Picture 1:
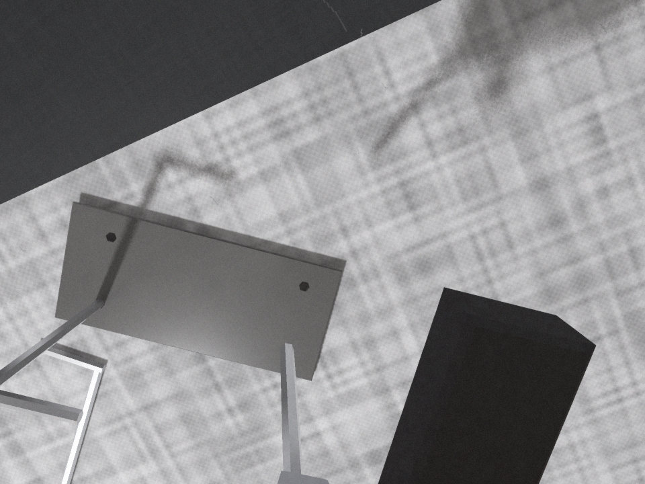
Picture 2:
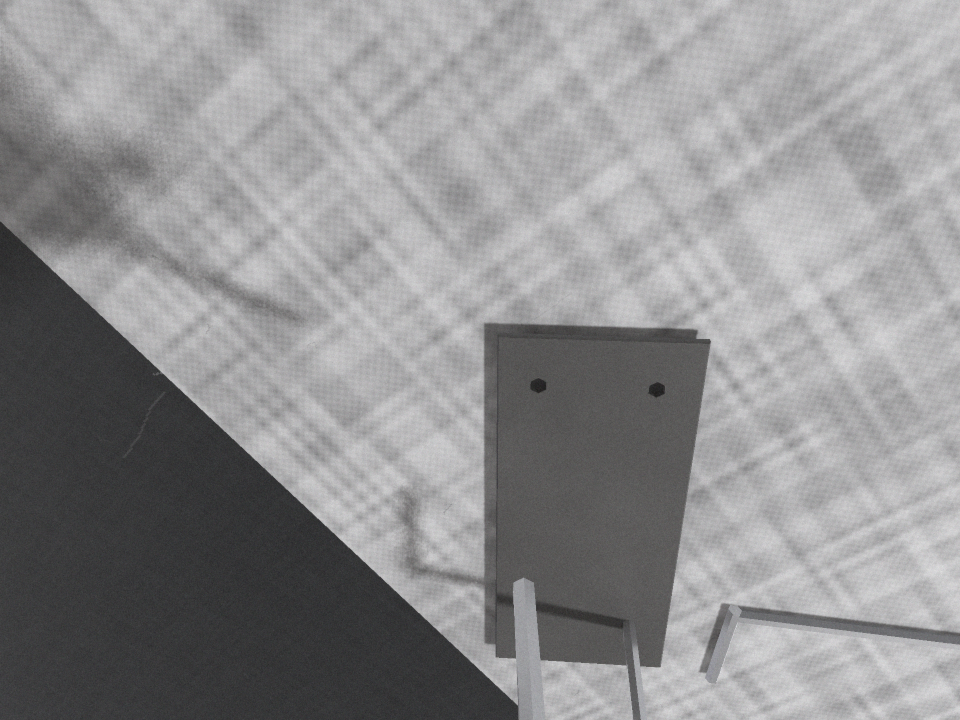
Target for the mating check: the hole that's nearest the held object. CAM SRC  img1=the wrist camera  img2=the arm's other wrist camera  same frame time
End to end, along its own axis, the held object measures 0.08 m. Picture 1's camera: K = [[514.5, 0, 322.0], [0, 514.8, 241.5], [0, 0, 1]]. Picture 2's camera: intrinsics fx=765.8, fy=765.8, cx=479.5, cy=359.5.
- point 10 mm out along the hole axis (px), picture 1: (302, 294)
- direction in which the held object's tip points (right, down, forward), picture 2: [0.01, -0.36, 0.93]
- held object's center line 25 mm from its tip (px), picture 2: (530, 698)
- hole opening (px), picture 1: (304, 286)
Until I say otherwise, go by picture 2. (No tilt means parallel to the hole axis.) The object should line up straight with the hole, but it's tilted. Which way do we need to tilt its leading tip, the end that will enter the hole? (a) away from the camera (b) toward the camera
b
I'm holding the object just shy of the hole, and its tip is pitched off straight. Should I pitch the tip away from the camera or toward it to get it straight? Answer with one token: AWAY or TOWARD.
TOWARD
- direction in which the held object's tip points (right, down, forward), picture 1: [-0.09, -0.31, 0.95]
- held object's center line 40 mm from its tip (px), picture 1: (291, 446)
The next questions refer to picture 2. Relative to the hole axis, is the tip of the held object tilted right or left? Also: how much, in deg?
left, 3.8 degrees
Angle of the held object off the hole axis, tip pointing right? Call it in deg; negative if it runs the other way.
-3.8
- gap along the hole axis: 65.2 mm
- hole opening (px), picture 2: (538, 385)
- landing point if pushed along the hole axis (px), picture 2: (531, 392)
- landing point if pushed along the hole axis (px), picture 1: (300, 281)
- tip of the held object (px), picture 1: (286, 348)
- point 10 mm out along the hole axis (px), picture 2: (537, 407)
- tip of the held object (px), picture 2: (523, 586)
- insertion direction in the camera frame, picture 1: [0.02, -0.21, 0.98]
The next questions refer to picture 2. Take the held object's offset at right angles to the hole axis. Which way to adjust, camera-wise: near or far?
Near.
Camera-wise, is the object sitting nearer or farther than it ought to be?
farther
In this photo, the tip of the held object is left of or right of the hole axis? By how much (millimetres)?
left, 1.7 mm
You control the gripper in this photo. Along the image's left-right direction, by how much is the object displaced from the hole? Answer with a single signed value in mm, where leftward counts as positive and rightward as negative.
+1.7 mm
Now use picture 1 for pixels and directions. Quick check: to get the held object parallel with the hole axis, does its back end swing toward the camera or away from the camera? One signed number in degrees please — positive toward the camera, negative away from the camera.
+4.4
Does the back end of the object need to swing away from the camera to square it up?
No
